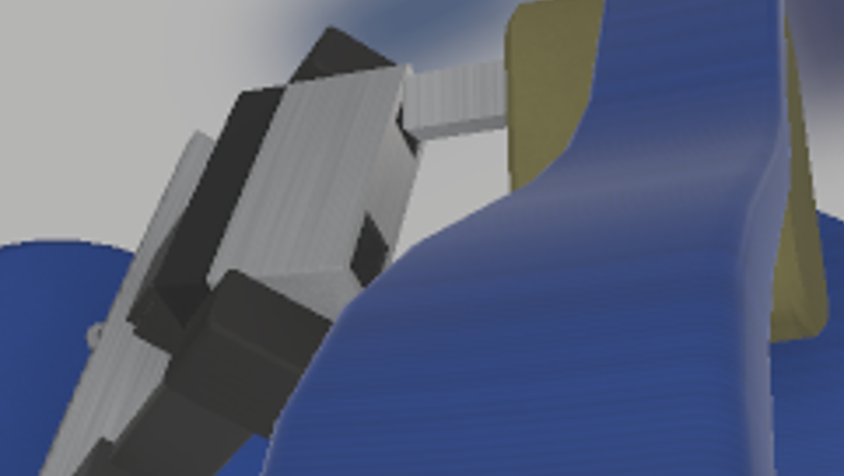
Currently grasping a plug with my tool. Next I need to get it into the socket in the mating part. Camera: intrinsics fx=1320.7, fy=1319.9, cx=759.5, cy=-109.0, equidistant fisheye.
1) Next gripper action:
Roll the plug 29.1° clockwise, as seen from its back end. Shift the plug 0.003 m toward the top of the picture and 0.002 m further from the camera. Then push it straight in.
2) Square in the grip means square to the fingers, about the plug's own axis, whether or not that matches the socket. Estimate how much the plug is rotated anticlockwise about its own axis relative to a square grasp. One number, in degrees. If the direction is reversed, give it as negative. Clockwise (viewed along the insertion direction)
29.1
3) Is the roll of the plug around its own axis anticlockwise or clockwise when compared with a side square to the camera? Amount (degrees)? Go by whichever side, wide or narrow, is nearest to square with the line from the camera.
18.9° clockwise
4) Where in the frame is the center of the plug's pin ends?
[408, 205]
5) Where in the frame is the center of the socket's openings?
[391, 183]
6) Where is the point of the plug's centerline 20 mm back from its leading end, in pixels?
[586, 180]
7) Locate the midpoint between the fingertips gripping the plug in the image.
[737, 115]
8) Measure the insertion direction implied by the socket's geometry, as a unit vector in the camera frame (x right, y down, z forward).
[-0.97, 0.19, 0.12]
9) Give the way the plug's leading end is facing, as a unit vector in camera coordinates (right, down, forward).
[-0.98, 0.19, 0.11]
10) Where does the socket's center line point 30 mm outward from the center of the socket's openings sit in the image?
[655, 143]
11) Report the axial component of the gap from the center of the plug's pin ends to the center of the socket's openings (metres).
0.003
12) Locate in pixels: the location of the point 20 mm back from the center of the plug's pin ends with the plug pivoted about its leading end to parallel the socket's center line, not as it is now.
[585, 179]
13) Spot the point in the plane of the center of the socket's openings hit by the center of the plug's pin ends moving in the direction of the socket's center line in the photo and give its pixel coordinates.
[386, 208]
